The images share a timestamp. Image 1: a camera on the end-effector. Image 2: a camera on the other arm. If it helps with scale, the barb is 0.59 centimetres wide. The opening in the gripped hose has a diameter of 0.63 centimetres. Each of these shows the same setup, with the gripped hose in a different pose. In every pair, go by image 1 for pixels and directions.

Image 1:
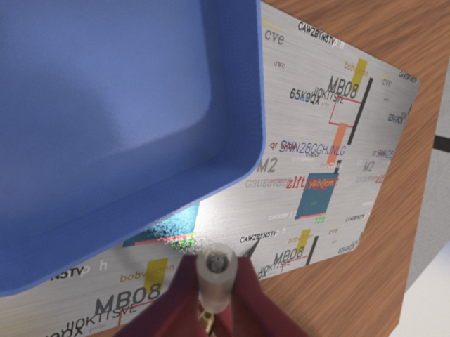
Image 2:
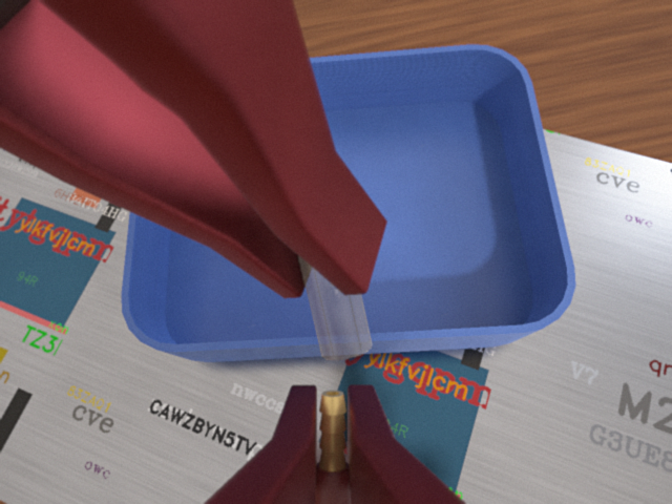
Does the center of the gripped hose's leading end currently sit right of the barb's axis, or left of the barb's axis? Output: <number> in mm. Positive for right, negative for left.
0.7

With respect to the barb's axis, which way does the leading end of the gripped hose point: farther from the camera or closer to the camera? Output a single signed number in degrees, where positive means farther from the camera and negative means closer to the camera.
14
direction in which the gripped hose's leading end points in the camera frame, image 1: [-0.03, 0.56, 0.83]

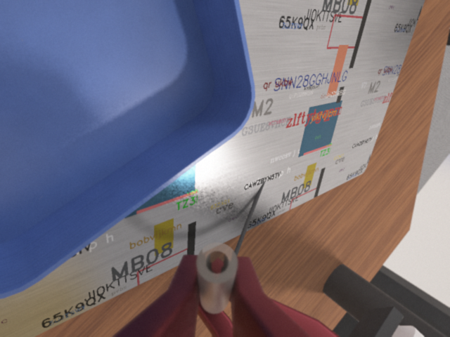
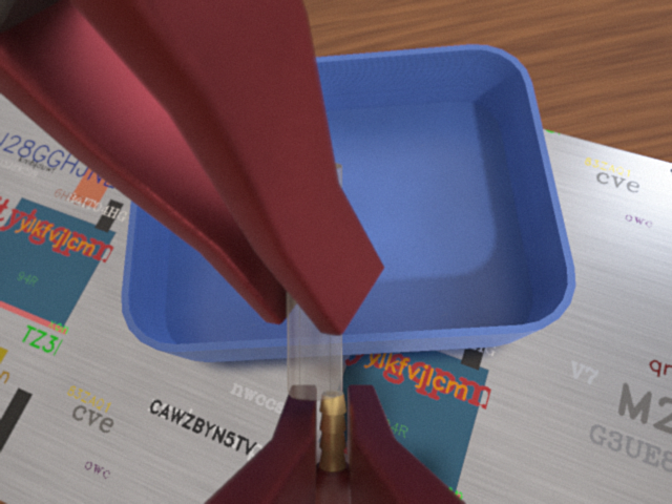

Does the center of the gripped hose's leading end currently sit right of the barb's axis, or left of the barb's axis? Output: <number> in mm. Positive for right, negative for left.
0.5

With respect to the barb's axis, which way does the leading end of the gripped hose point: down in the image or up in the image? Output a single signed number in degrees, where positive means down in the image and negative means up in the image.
0
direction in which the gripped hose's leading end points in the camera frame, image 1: [-0.03, 0.56, 0.83]

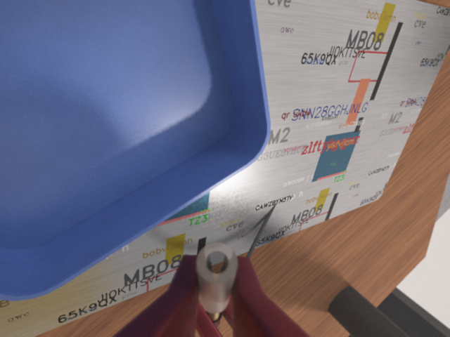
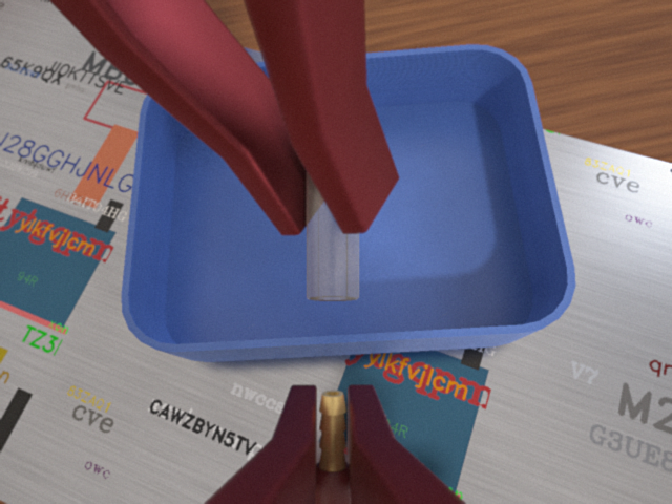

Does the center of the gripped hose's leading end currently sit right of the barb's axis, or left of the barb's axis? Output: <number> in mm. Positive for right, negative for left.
0.0

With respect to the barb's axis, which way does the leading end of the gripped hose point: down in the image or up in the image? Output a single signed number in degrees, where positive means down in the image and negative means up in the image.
0
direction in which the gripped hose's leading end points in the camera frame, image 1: [-0.03, 0.56, 0.83]

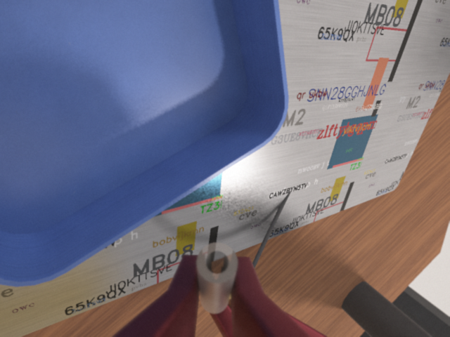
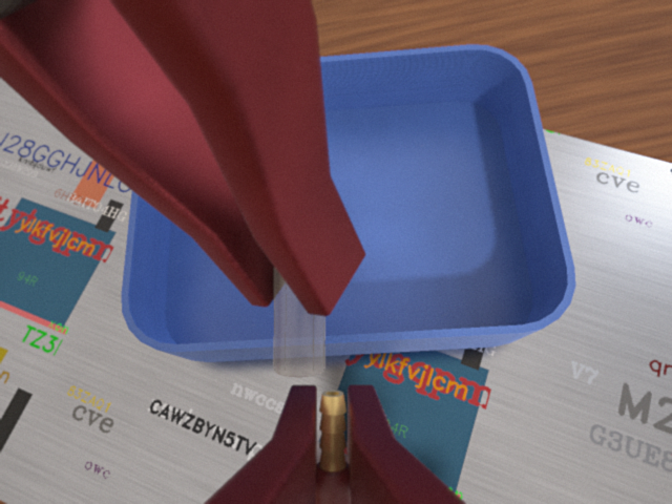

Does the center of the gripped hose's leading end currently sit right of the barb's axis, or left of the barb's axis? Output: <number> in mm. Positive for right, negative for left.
-7.2

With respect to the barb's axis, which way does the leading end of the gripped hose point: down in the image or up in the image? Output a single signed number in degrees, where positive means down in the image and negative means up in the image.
0
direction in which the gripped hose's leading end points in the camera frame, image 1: [-0.03, 0.56, 0.83]

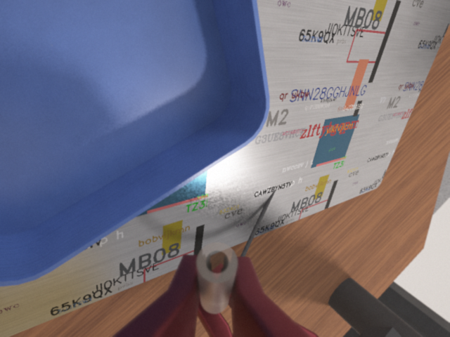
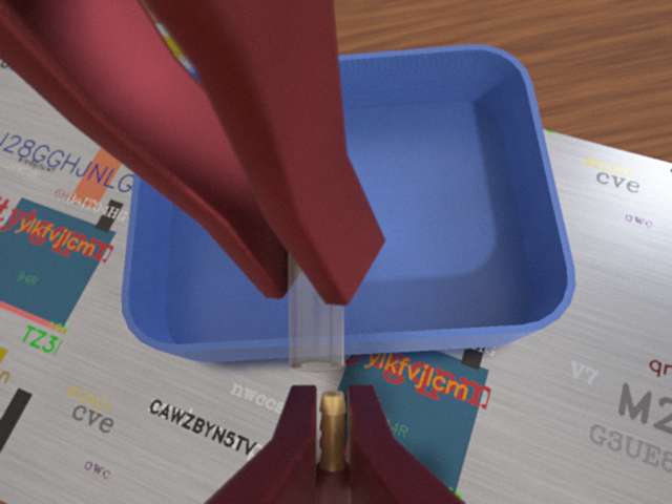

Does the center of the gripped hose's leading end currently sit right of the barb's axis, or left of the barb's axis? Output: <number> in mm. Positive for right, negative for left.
-0.1

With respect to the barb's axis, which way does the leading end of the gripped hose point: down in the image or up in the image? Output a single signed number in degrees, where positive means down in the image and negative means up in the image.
0
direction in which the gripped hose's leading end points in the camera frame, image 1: [-0.03, 0.56, 0.83]
